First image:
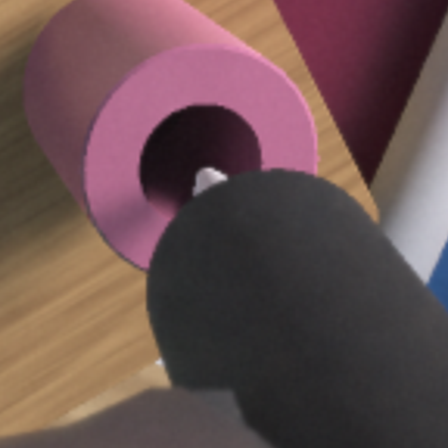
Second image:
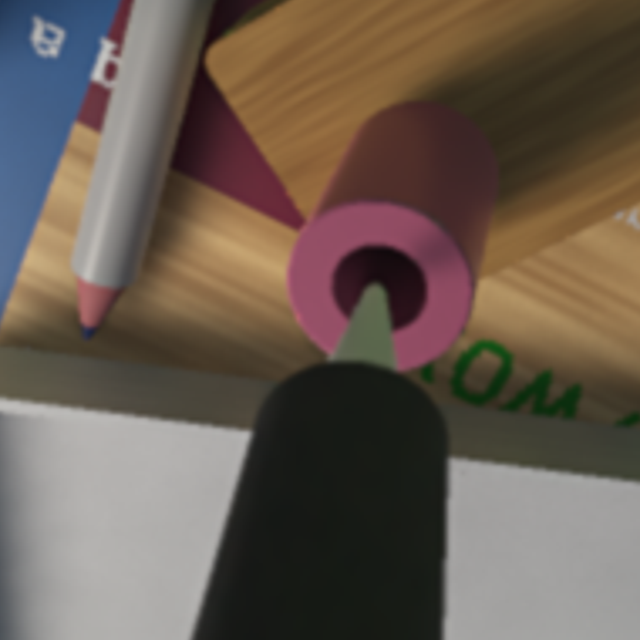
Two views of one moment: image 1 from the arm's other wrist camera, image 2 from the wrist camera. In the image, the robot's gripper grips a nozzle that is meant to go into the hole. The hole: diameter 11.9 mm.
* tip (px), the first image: [207, 180]
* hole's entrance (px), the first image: [200, 166]
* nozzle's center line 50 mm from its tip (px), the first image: [304, 356]
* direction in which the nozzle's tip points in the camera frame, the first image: [0.00, -0.39, 0.92]
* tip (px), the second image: [375, 293]
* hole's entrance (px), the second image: [379, 289]
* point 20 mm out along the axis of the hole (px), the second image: [350, 369]
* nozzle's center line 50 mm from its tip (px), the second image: [334, 549]
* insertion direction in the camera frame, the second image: [0.10, -0.44, 0.89]
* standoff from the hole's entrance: 0.27 cm
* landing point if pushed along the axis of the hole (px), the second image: [378, 283]
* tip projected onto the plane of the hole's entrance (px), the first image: [200, 173]

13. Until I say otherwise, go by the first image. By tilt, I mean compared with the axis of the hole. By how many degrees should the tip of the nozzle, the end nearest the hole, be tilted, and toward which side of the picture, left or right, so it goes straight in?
5.3° to the left

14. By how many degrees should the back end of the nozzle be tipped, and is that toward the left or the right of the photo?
5.3°, toward the right.

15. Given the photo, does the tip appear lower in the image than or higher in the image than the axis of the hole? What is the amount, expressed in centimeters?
lower, 0.07 cm

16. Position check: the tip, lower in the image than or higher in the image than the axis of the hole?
lower

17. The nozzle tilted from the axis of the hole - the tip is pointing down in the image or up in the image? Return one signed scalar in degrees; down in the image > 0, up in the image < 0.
-0.4

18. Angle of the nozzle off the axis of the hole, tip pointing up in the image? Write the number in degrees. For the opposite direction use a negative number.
0.4

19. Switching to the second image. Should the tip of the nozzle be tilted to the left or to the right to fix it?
The tip should be tilted to the right.

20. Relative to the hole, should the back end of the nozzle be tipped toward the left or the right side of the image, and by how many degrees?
Toward the left side, 4.9 degrees
